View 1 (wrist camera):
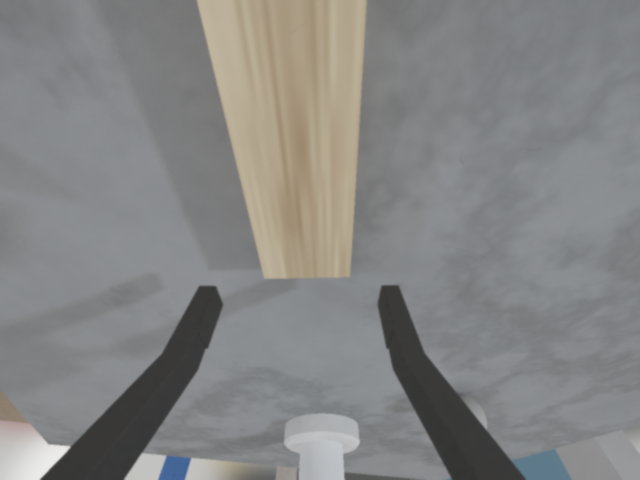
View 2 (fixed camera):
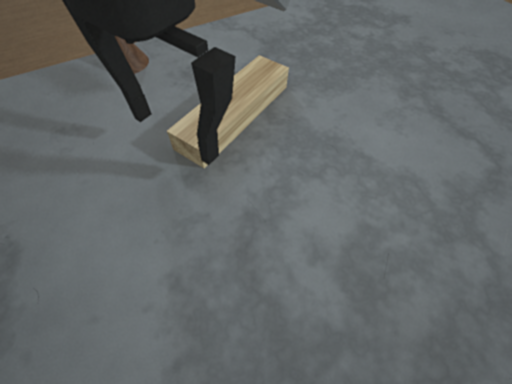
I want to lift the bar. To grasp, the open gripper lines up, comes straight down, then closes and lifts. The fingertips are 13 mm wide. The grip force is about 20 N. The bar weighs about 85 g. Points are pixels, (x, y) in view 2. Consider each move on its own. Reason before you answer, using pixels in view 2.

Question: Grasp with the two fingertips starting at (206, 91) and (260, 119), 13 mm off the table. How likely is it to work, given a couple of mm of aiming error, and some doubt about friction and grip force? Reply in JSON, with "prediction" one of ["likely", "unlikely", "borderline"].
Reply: Way in: clear.
The fingers overlap it by 12 mm from their tips.
Width at the pads: 39 mm
Once gripped, the pads press on it head-on.
Weight: about 85 g
Center of mass: (234, 106), 1 mm horizontally from the middle of where it's gripped
The pads can hold that.
Answer: {"prediction": "likely"}

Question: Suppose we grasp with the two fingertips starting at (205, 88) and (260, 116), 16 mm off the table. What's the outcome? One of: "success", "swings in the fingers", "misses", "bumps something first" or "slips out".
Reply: Way in: clear.
The fingers overlap it by 8 mm from their tips.
Width at the pads: 38 mm
Once gripped, the pads press on it head-on.
Weight: about 85 g
Center of mass: (234, 106), 1 mm horizontally from the middle of where it's gripped
The pads can hold that.
Answer: success

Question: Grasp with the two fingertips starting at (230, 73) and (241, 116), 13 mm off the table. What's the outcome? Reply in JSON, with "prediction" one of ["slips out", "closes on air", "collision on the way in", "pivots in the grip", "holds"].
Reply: Way in: a finger hits the bar at (247, 106).
Answer: {"prediction": "collision on the way in"}
